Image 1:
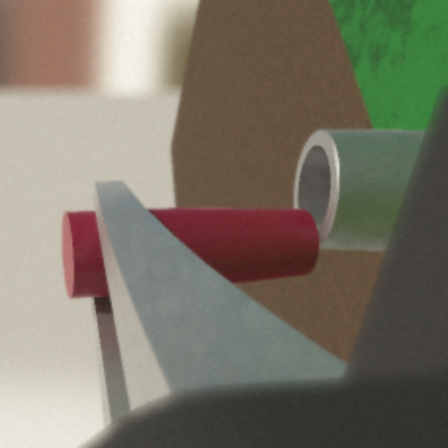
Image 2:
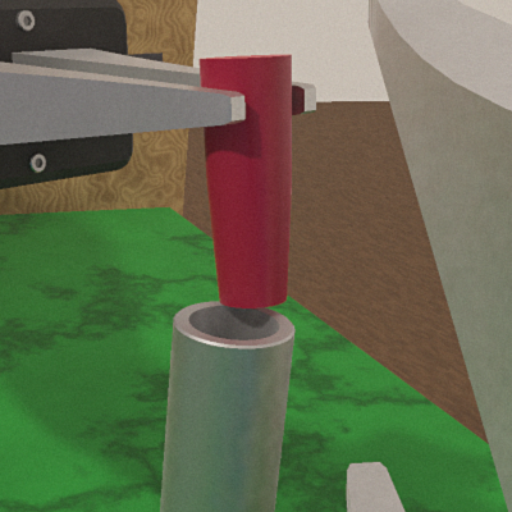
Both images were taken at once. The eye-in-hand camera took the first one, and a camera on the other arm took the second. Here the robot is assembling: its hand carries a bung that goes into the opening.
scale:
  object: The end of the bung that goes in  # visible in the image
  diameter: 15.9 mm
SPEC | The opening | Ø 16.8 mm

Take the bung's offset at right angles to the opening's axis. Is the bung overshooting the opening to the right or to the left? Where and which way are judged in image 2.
right
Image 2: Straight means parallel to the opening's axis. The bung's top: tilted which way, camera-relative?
Away from the camera.
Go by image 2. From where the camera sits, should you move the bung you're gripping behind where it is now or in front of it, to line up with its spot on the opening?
In front
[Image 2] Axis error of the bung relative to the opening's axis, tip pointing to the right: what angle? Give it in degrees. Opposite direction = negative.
7
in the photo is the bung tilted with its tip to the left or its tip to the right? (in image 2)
right
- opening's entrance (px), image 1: [313, 189]
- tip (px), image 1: [301, 242]
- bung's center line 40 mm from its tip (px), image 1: [95, 253]
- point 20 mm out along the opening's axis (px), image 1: [204, 187]
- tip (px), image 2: [253, 299]
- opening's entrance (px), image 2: [234, 322]
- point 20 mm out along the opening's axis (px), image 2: [243, 217]
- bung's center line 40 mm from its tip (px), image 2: [246, 87]
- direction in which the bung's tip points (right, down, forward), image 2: [0.04, 0.97, 0.25]
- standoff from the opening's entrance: 1.2 mm
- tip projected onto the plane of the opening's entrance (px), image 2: [252, 305]
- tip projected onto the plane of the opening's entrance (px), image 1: [308, 242]
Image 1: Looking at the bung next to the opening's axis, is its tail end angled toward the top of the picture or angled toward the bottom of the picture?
down
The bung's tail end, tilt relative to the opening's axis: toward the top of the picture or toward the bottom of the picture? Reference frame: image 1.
down
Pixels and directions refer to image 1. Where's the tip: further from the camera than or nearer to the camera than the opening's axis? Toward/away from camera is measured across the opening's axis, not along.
further
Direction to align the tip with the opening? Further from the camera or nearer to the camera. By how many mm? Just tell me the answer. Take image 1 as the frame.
nearer, 1.1 mm
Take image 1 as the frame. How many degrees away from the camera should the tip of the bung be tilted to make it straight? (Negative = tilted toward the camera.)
-8°
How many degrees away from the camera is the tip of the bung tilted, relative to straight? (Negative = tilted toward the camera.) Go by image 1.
8°
